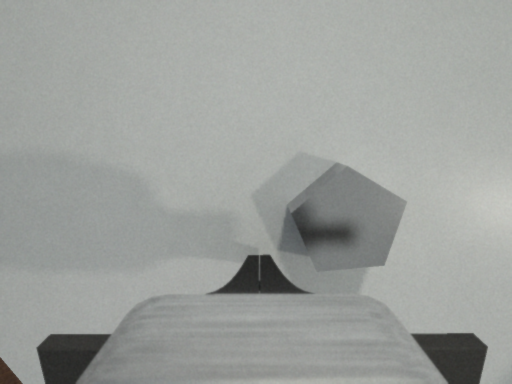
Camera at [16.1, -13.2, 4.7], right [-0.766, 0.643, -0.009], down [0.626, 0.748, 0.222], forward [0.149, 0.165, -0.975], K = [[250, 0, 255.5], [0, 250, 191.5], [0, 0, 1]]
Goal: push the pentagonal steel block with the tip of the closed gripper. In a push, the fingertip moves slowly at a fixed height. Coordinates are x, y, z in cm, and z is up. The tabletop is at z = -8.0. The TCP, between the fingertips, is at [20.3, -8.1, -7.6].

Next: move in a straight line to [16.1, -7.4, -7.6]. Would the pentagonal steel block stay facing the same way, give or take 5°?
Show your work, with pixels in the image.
The push goes from [259, 261] to [330, 222].
In the image, it goes mostly right.
The center of mass is at [343, 219].
The push's line passes through the center of mass.
Pushing right, through the center of mass, slides it with almost no turn.
Answer: Yes.

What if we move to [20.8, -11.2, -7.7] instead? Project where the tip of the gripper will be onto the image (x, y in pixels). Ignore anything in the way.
[214, 224]
